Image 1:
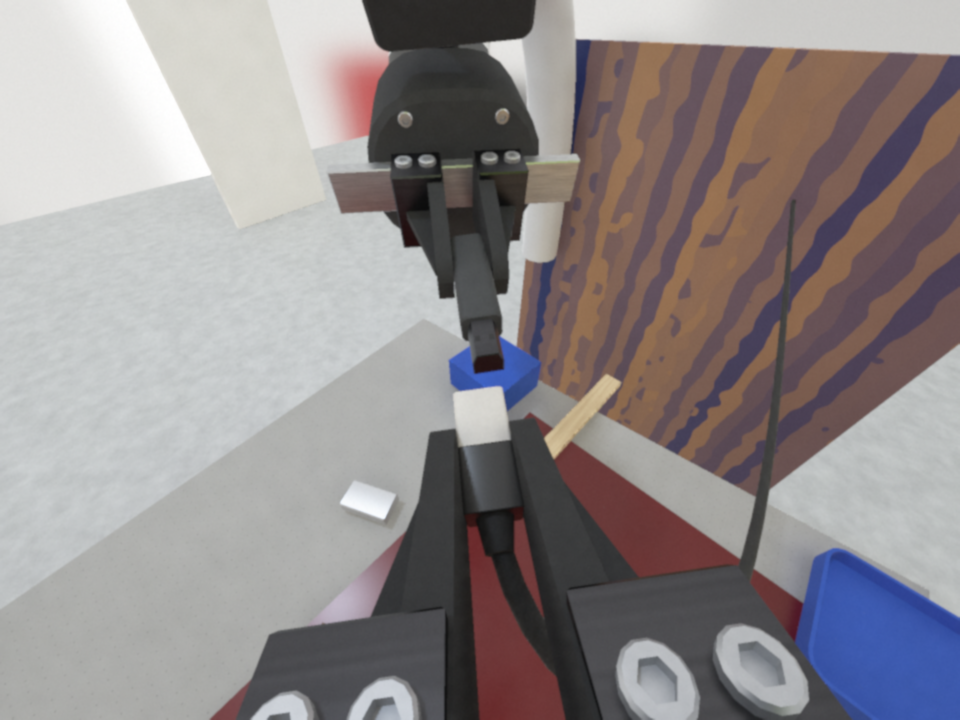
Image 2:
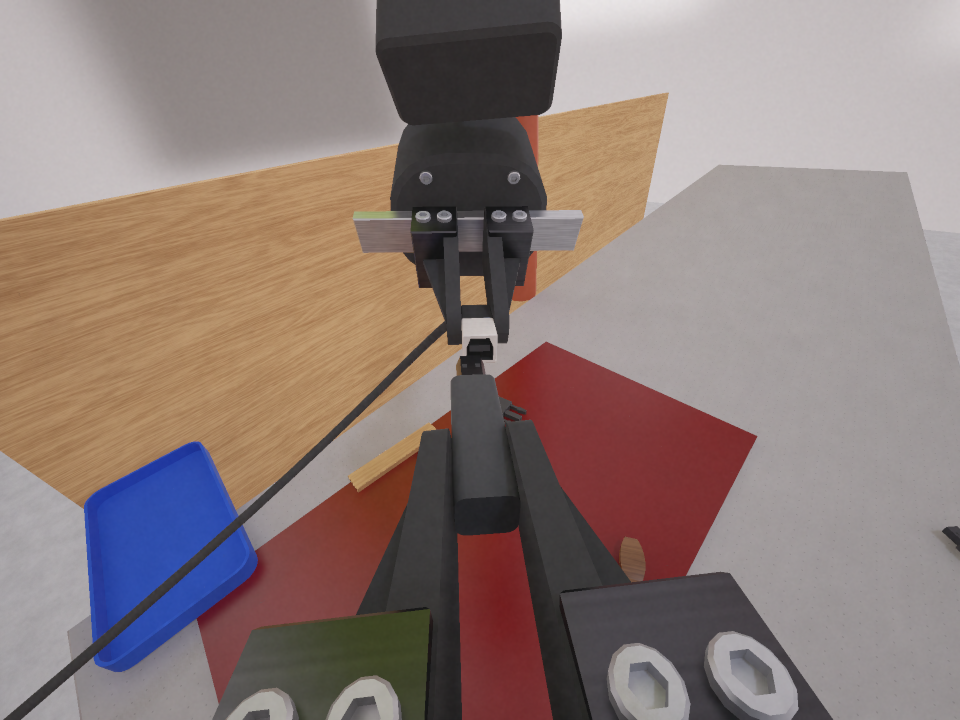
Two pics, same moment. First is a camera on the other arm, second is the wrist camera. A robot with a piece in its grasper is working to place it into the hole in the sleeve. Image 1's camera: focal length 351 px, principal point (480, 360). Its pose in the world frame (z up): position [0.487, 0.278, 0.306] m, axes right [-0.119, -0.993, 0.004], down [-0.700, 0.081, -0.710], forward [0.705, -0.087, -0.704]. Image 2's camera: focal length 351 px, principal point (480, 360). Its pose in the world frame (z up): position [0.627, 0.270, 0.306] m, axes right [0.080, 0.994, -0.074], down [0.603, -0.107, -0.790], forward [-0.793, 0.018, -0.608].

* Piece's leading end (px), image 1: (488, 364)
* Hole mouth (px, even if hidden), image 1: (478, 400)
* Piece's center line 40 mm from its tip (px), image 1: (470, 264)
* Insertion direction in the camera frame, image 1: [0.12, 0.78, -0.61]
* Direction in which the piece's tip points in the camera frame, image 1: [0.13, 0.78, -0.61]
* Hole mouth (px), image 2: (480, 349)
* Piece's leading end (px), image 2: (469, 366)
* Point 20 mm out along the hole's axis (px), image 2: (485, 385)
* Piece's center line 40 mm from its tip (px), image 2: (482, 473)
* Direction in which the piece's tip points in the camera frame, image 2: [-0.08, -0.50, 0.86]
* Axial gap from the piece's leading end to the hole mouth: 10 mm
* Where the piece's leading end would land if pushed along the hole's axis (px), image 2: (468, 349)
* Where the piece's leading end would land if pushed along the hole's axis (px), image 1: (494, 398)

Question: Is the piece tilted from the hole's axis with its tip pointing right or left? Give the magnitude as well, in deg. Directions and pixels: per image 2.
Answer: Left, 1 degree

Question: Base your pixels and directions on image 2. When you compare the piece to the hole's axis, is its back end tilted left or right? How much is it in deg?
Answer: Right, 1 degree
